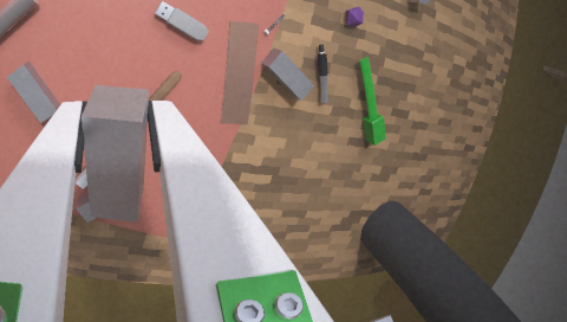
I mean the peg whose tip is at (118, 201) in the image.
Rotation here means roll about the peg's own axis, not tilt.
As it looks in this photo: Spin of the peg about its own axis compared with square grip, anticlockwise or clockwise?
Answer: Clockwise
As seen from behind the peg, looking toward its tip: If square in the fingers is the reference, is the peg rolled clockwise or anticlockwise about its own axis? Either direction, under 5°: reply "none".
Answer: Clockwise
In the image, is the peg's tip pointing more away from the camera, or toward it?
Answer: Away
